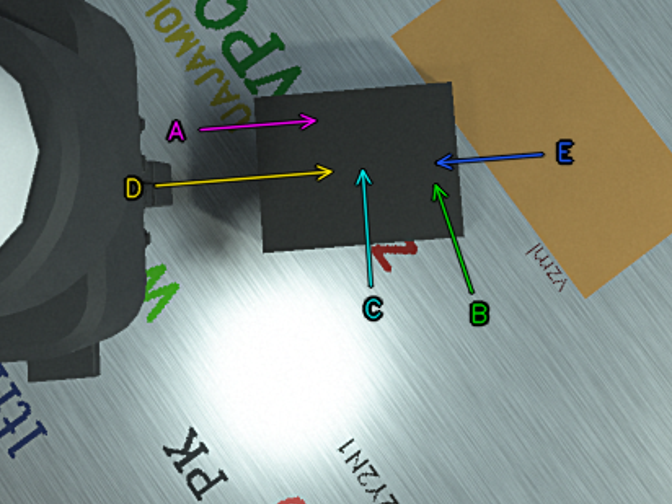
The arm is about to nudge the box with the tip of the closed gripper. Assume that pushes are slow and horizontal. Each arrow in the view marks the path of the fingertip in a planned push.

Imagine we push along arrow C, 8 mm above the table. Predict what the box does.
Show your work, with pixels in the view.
The push goes from (370, 285) to (362, 170).
In the view, it goes mostly up.
The center of mass is at (361, 168).
The push's line passes through the center of mass.
Pushing up, through the center of mass, slides it with almost no turn.
Answer: It slides along with almost no turn.
